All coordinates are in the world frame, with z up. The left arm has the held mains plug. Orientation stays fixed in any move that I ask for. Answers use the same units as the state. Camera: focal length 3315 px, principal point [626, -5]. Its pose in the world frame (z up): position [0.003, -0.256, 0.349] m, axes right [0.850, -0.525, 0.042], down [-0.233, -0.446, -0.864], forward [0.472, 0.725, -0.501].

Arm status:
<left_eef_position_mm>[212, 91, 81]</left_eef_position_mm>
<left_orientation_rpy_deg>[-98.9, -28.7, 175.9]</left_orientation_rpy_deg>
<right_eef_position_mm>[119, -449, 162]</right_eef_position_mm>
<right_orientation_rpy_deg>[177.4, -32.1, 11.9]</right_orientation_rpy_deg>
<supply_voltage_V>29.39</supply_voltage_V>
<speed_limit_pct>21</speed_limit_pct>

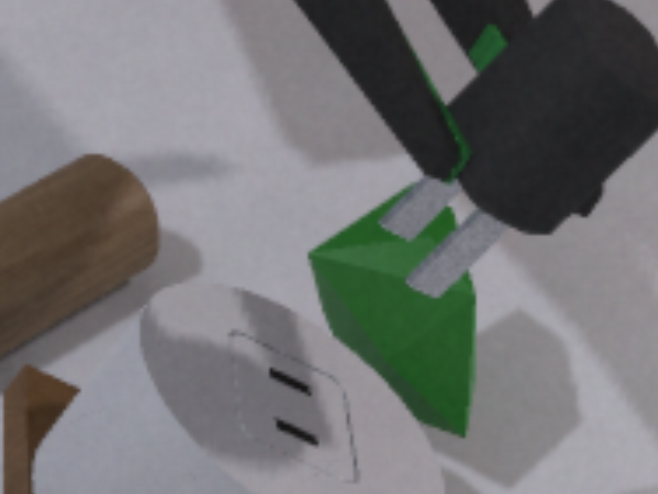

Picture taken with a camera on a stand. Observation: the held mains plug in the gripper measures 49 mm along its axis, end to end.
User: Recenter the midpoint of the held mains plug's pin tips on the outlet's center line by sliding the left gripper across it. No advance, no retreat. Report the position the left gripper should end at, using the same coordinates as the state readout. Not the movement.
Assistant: [212, 91, 81]
